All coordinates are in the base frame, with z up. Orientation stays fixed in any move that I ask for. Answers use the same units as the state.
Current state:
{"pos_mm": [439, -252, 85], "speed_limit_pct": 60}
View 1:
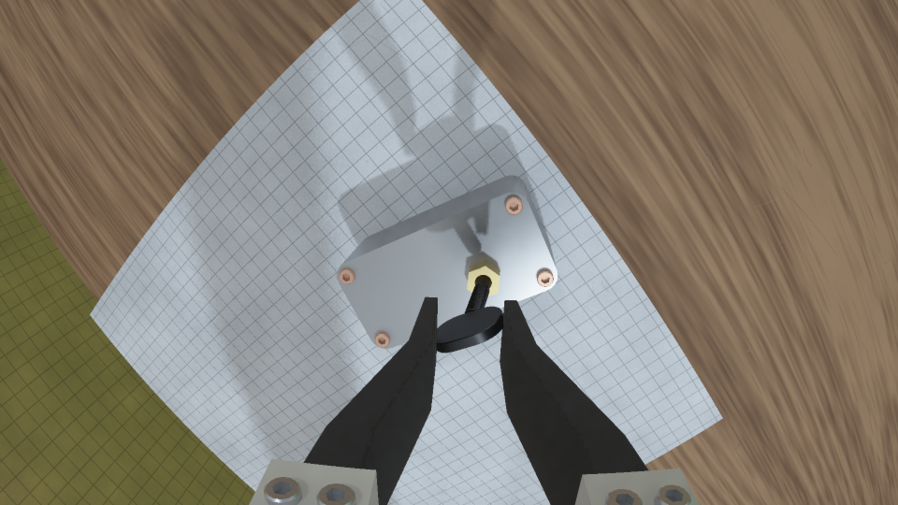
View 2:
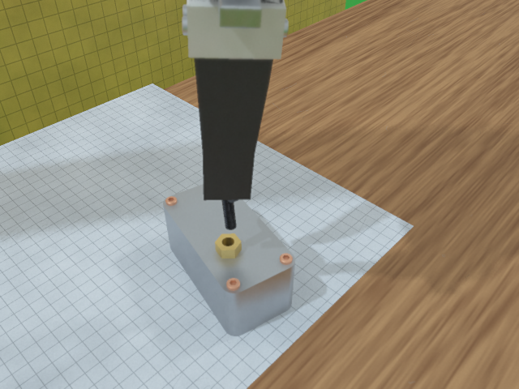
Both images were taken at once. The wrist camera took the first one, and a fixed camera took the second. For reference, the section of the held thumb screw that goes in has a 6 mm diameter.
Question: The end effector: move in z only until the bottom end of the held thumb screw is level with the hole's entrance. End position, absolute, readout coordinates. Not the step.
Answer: [439, -252, 74]
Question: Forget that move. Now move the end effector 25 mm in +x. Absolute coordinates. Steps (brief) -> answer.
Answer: Now at [439, -252, 85]
Move by [25, 0, 0]
x: 439 + 25 = 464
y: -252 + 0 = -252
z: 85 + 0 = 85
Answer: [464, -252, 85]
